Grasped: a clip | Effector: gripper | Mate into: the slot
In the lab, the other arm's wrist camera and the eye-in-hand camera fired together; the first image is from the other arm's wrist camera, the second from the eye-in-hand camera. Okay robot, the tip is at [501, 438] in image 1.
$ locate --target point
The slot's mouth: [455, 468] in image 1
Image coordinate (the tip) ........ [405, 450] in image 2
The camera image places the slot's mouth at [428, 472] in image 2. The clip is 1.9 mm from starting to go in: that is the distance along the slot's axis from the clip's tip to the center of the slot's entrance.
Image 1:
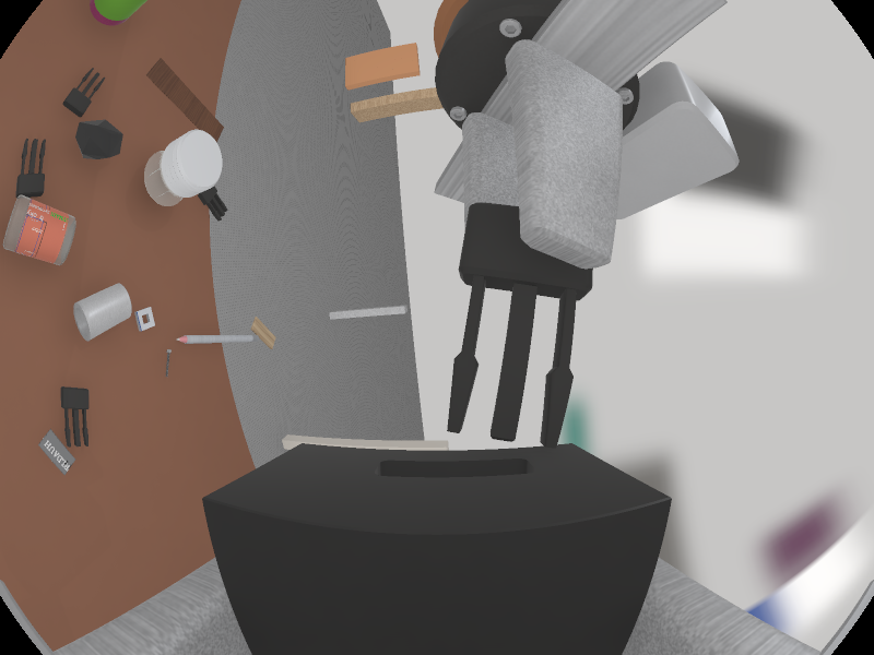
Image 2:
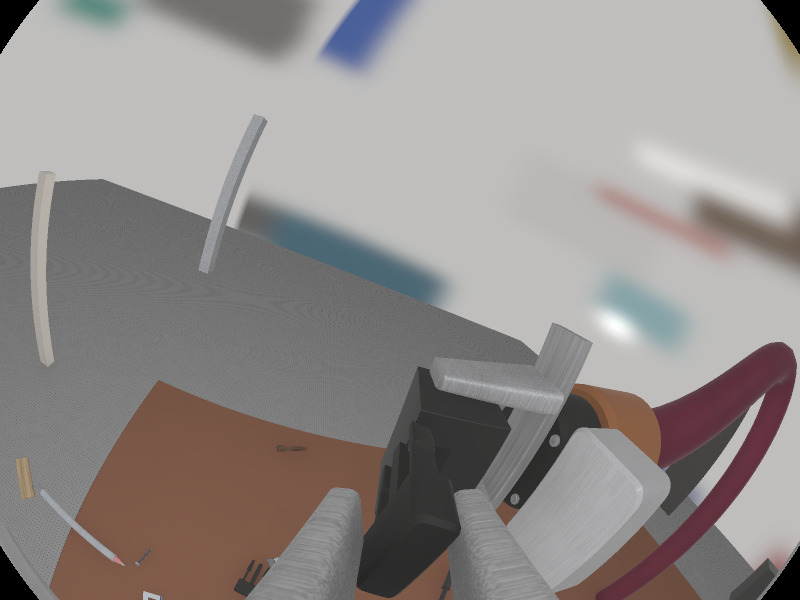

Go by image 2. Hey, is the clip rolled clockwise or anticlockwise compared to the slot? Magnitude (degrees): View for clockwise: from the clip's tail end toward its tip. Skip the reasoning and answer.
clockwise, 10°
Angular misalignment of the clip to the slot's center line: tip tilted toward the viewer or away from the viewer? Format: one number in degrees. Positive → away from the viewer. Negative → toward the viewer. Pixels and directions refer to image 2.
11
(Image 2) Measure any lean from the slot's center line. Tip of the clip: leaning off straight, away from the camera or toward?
Away
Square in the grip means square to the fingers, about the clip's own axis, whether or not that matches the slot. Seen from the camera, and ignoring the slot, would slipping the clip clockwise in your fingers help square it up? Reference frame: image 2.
No
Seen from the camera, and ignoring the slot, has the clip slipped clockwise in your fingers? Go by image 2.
Yes
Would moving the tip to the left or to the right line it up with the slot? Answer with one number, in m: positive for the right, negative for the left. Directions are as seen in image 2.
0.0067
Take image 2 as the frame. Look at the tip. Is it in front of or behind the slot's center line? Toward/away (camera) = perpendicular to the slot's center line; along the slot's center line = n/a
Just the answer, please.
in front
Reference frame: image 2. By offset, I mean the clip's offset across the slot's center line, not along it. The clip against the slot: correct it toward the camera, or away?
away
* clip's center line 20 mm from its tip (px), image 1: [519, 330]
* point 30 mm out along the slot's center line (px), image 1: [455, 267]
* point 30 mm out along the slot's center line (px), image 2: [433, 548]
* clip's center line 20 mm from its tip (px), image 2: [405, 489]
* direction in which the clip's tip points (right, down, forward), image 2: [0.03, 0.00, 1.00]
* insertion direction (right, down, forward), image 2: [0.03, -0.19, 0.98]
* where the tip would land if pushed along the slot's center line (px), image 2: [405, 446]
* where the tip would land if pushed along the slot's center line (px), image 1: [501, 448]
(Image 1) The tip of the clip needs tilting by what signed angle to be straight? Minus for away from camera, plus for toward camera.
-5°
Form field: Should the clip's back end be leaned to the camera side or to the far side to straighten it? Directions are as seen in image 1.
The back end should be leaned 5° to the camera side.
